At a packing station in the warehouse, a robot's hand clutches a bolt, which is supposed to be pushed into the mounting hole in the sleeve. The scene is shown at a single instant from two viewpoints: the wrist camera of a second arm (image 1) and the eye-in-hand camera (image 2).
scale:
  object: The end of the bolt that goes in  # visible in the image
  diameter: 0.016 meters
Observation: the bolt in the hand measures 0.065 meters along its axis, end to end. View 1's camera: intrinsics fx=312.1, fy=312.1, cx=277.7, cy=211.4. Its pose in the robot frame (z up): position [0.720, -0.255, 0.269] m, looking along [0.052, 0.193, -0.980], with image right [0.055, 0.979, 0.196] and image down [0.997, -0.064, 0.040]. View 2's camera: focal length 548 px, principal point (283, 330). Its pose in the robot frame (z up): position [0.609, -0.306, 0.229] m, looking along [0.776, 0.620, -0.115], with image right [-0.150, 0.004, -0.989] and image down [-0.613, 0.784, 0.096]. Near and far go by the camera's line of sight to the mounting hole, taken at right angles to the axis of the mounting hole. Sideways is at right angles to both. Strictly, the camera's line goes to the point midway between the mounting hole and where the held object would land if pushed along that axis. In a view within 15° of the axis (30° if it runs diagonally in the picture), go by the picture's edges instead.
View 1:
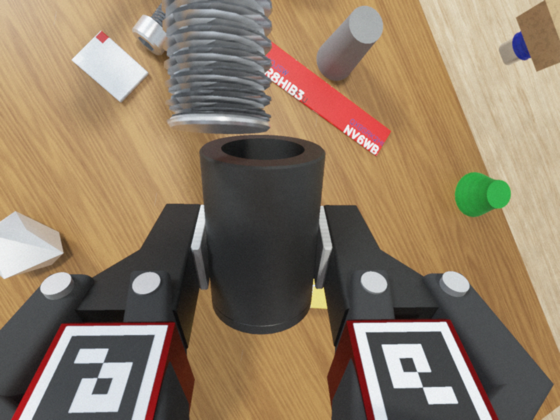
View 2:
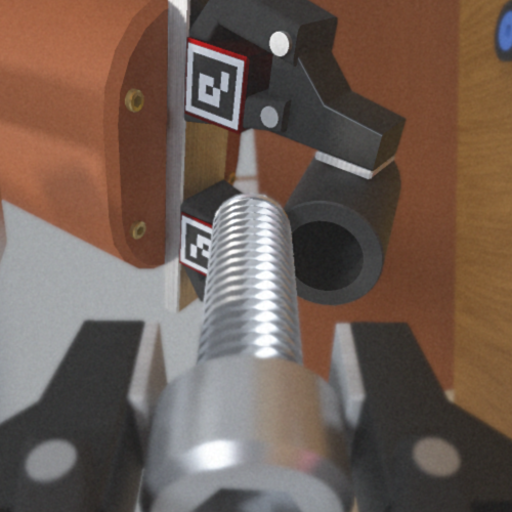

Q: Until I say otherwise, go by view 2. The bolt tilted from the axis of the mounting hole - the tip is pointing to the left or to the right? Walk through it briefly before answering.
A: Tip at (251, 226)
50 mm back along its center line: (249, 417)
If it were straight, that would be at (139, 396)
The difference has a component of 106.8 px to the right
At about 7.48 px/mm, that's 106.8 / 7.48 = 14.3 mm
Its rear end leans asin(14.3 / 50) = 17° that way, so its tip points to the left
Answer: left

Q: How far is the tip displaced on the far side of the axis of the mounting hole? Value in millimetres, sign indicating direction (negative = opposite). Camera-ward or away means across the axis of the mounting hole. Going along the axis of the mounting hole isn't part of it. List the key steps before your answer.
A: View 2: tip at (251, 226), mounting hole at (323, 257)
View 1: tip at (220, 129), mounting hole at (263, 147)
Let g be the gap along the axis, d the offset away from view 2's camera, and s the offset to the right in view 2
s ≈ -16.4 mm
In view 2 it looks -0.3 mm out along the axis: 0.53 g + 0.84 d + 0.11 s = -0.3
In view 1 it looks 2.6 mm out along the axis: 0.97 g - 0.06 d + 0.24 s = 2.6
Solving: g = 6.6 mm, d = -2.4 mm
Answer: -2.4

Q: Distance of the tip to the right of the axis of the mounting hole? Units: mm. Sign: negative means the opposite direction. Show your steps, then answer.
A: Tip at (251, 226), mounting hole at (323, 257)
Gap along the axis ≈ 6.6 mm
Pushed straight in, it lands at (260, 212)
Its miss has a component of 76.4 px to the left
Scale that way ≈ 4.67 px/mm
Offset = 76.4 / 4.67 = 16.4 mm
Answer: -16.4
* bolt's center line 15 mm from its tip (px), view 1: (219, 24)
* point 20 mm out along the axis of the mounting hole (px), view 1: (263, 37)
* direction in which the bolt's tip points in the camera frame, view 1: [-0.01, 0.99, 0.15]
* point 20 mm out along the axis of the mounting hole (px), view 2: (302, 309)
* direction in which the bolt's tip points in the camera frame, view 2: [-0.04, -0.65, 0.75]
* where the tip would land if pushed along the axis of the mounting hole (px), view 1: (222, 170)
